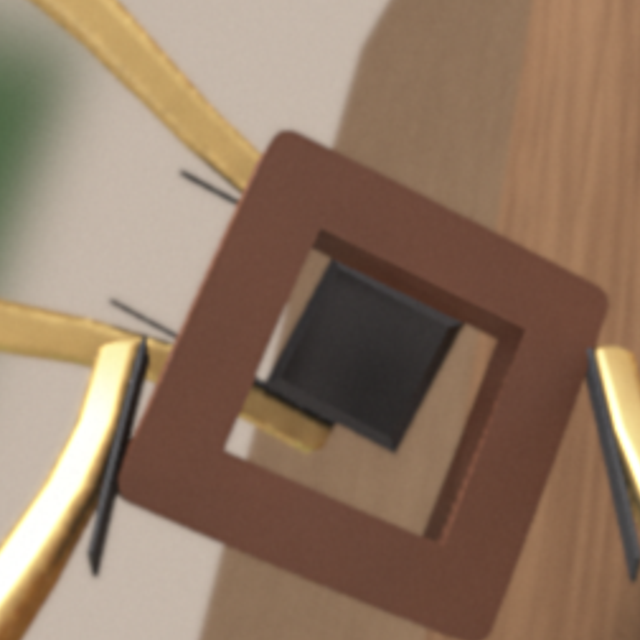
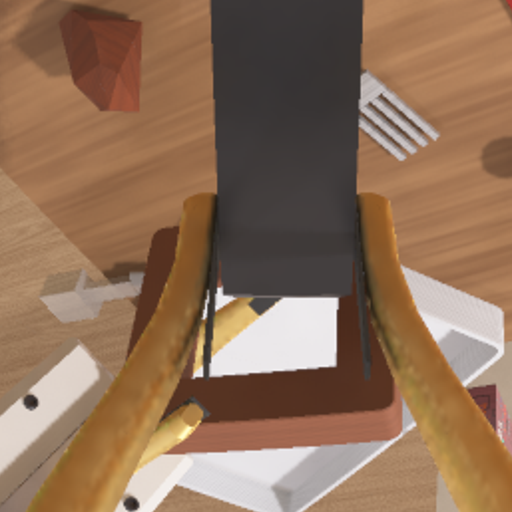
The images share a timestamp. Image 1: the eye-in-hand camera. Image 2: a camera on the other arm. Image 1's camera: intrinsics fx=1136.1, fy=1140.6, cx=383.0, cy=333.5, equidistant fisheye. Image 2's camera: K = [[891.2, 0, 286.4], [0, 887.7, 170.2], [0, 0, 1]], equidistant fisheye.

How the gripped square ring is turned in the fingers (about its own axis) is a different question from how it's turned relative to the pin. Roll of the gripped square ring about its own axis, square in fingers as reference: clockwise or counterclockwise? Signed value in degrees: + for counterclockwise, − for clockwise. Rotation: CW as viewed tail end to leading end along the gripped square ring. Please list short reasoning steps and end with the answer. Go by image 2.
Across its leading end, its midline runs from (133, 319) to (392, 293)
Square in the fingers, that would run from (149, 282) to (383, 336)
So it's rolled about 22° clockwise
=> -22
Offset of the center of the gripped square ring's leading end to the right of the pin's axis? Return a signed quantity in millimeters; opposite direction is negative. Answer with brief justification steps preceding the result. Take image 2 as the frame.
Leading end at (258, 308), pin at (286, 268)
Gap along the axis ≈ 11.2 mm
Pushed straight on, it lands at (257, 260)
Its miss has a component of 29.4 px left
Scale that way ≈ 5.4 px/mm
Offset = 29.4 / 5.4 = 5.4 mm
=> -5.4
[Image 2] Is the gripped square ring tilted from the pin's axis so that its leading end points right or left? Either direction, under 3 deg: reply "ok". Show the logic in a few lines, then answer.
Leading end at (258, 308)
10 mm back along its center line: (270, 339)
If it were straight, that would be at (259, 347)
The difference has a component of 11.3 px right
At about 4.99 px/mm, that's 11.3 / 4.99 = 2.3 mm
Its tail end leans asin(2.3 / 10) = 13° that way, so its leading end points left
=> Left
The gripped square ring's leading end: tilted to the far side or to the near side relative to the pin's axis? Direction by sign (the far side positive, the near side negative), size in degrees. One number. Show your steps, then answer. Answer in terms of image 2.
Leading end at (258, 308)
10 mm back along its center line: (270, 339)
If it were straight, that would be at (259, 347)
The difference has a component of 6.7 px to the far side
At about 3.13 px/mm, that's 6.7 / 3.13 = 2.1 mm
Its tail end leans asin(2.1 / 10) = 12° that way, so its leading end points to the near side
=> -12
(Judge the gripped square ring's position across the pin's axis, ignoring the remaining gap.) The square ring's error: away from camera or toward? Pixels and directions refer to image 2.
Away from the camera.
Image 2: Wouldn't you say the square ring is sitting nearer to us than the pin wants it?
No
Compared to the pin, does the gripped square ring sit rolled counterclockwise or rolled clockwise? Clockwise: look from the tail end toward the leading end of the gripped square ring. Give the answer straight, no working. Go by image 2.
Counterclockwise
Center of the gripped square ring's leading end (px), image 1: (360, 394)
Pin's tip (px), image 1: (364, 352)
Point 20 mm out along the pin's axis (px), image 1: (361, 347)
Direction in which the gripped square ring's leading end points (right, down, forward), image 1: [-0.30, 0.14, 0.94]
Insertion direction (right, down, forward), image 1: [0.00, 0.05, 1.00]
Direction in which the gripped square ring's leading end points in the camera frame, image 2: [-0.22, -0.74, -0.64]
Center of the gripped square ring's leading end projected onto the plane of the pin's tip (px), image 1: (362, 394)
